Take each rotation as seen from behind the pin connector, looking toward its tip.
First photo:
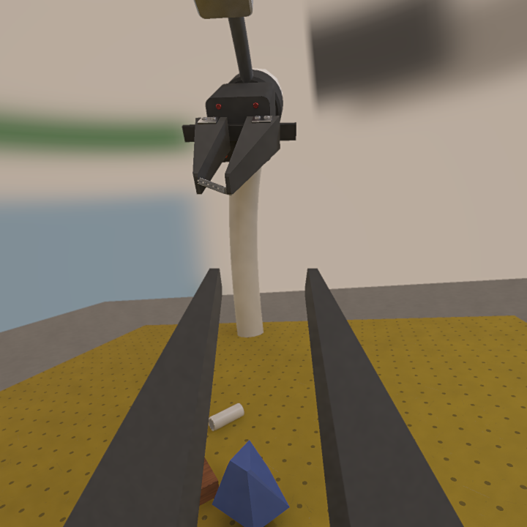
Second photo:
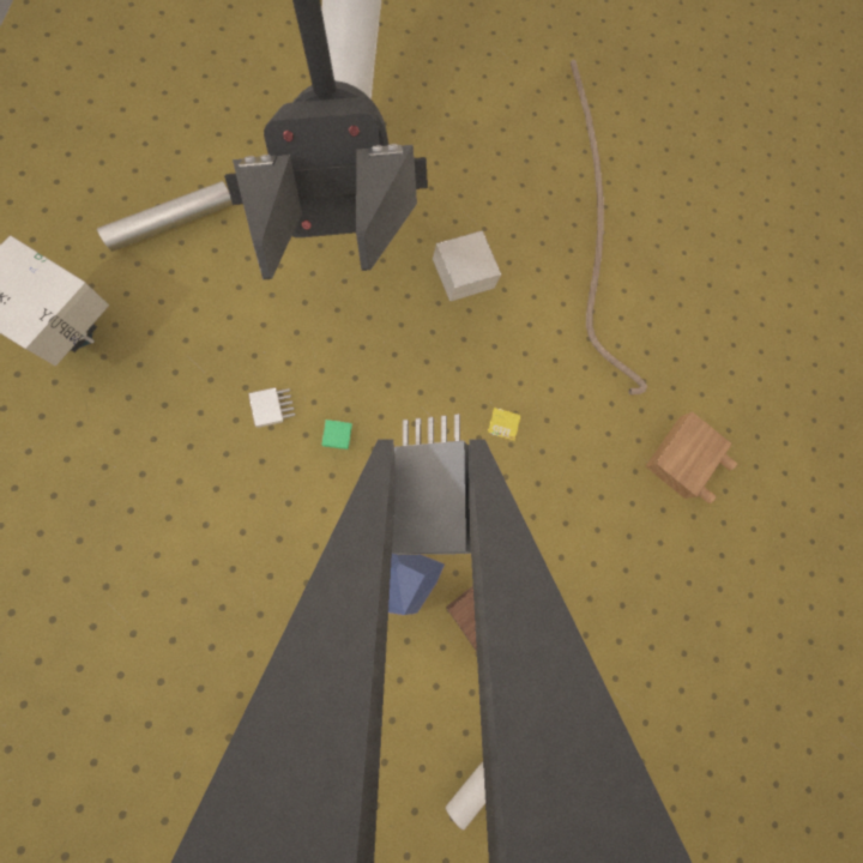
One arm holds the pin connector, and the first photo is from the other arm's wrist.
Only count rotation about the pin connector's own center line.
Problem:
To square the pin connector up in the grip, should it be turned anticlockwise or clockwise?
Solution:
clockwise
